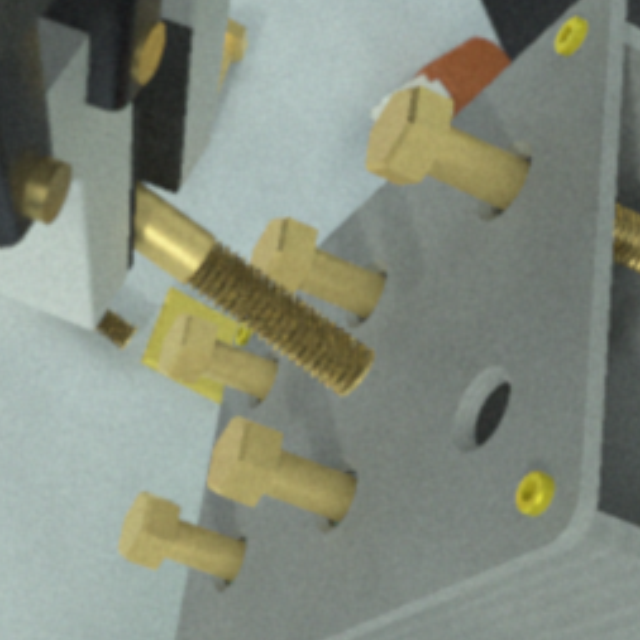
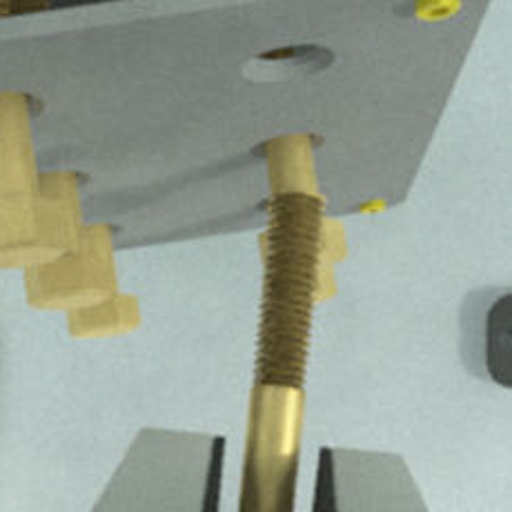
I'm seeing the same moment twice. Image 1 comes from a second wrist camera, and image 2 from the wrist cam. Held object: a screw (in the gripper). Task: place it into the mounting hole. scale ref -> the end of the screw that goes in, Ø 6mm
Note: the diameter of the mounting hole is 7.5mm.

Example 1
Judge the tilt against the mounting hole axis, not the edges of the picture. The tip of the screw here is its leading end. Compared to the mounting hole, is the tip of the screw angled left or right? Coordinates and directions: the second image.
Right.
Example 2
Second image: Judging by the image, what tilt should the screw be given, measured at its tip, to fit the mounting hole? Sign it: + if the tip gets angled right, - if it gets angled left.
-15°
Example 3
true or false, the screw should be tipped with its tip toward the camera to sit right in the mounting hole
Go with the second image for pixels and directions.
true
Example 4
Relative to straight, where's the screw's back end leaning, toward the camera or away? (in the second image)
It's leaning toward the camera.
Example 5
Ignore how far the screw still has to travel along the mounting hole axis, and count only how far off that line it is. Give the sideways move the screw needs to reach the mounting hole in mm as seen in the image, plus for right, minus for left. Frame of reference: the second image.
+1.1 mm
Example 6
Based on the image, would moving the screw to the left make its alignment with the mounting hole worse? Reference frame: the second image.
Yes
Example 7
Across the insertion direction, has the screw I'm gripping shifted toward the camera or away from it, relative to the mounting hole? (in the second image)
It has shifted away from the camera.
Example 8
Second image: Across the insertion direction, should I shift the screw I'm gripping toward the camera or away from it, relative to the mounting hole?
I should shift it toward the camera.
